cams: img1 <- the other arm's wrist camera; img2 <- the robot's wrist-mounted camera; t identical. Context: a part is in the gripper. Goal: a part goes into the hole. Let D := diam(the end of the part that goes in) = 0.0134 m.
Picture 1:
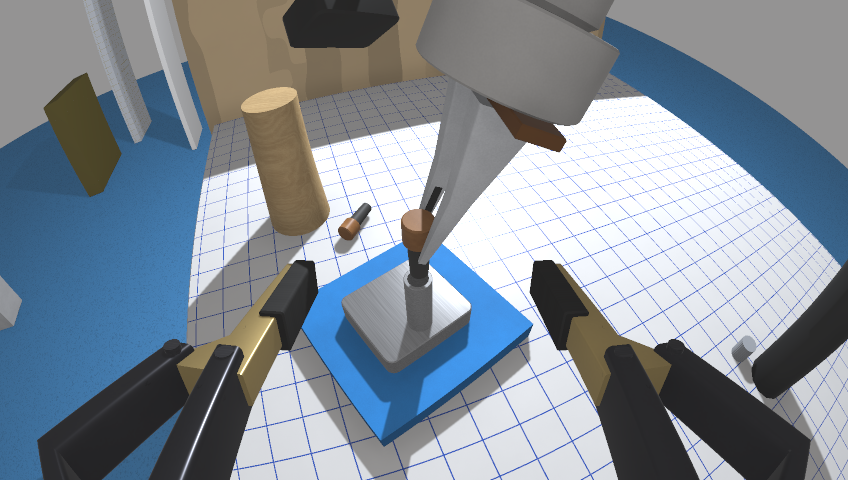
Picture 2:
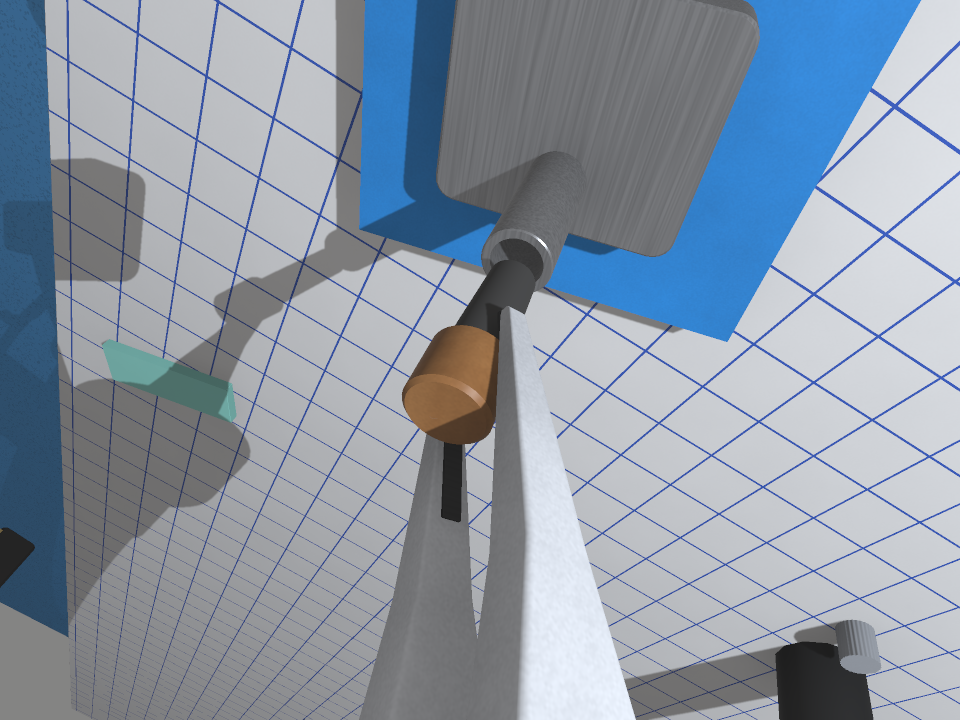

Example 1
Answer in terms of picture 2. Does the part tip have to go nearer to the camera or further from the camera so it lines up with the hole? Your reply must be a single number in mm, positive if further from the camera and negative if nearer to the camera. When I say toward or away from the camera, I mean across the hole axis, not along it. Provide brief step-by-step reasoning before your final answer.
Picture 2: leading end at (512, 280), hole at (516, 263)
Picture 1: leading end at (419, 271), hole at (418, 278)
Let g be the gap along the axis, d the offset away from picture 2's camera, and s the offset to the right in picture 2
s ≈ 0.9 mm
In picture 2 it looks 4.1 mm out along the axis: 0.55 g + 0.83 d = 4.1
In picture 1 it looks 4.4 mm out along the axis: 0.62 g - 0.71 d + 0.33 s = 4.4
Solving: g = 7.0 mm, d = 0.3 mm
So: -0.3
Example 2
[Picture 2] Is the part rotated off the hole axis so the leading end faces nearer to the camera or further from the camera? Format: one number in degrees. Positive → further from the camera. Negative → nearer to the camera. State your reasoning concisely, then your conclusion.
Leading end at (512, 280)
30 mm back along its center line: (472, 359)
If it were straight, that would be at (475, 355)
The difference has a component of 5.0 px further from the camera
At about 3.5 px/mm, that's 5.0 / 3.5 = 1.4 mm
Its rear end leans asin(1.4 / 30) = 3° that way, so its leading end points nearer to the camera
So: -3
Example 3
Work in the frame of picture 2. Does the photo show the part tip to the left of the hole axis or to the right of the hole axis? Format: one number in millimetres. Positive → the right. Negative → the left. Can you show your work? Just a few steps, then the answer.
Leading end at (512, 280), hole at (516, 263)
Gap along the axis ≈ 6.9 mm
Pushed straight in, it lands at (519, 266)
Its miss has a component of 3.7 px to the right
Scale that way ≈ 3.98 px/mm
Offset = 3.7 / 3.98 = 0.9 mm
So: 0.9
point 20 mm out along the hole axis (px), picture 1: (417, 257)
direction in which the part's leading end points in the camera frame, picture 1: [0.00, 0.66, 0.75]
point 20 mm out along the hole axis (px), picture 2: (494, 307)
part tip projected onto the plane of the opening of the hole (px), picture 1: (419, 278)
